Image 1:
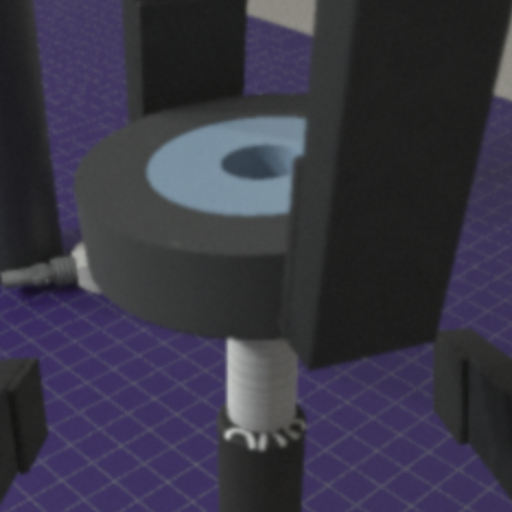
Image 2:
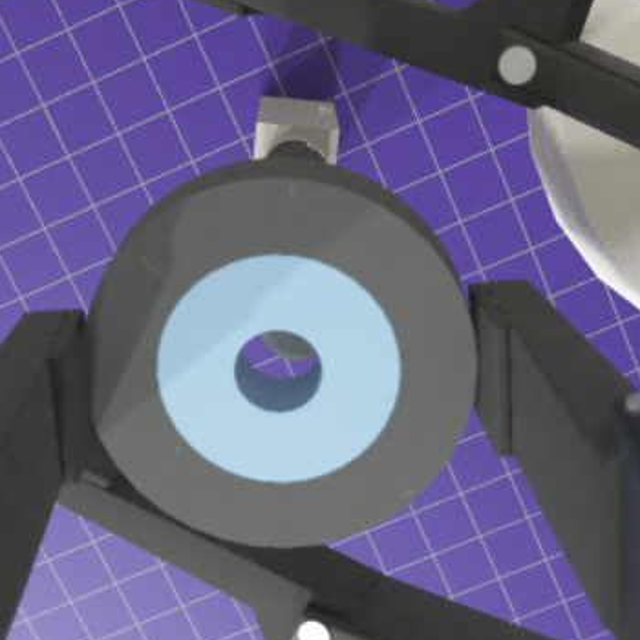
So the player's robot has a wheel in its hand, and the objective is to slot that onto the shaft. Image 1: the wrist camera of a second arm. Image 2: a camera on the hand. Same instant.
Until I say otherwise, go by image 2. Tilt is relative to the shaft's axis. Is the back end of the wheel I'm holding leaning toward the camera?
No.

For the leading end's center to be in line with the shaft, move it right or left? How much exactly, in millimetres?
1.9 mm right

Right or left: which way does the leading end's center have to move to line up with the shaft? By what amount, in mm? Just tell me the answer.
1.9 mm right

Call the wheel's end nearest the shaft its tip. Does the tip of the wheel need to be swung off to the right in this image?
No.

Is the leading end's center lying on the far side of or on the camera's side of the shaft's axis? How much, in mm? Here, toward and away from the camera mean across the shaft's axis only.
1.0 mm to the camera's side
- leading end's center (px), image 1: (266, 243)
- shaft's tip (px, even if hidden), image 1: (263, 309)
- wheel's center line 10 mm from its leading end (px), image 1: (263, 168)
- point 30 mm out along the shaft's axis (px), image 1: (267, 80)
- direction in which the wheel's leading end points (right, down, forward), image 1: [0.06, 0.79, 0.61]
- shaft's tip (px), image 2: (297, 327)
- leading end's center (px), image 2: (282, 339)
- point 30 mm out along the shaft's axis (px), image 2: (298, 407)
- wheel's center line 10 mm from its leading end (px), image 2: (278, 368)
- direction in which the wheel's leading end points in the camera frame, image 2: [0.04, -0.37, 0.93]
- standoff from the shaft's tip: 8.5 mm
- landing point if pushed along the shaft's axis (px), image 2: (282, 319)
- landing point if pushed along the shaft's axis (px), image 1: (265, 300)

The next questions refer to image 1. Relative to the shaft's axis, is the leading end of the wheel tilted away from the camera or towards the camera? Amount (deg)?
1° towards

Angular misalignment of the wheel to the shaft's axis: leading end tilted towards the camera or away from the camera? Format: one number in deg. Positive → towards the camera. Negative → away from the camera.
1
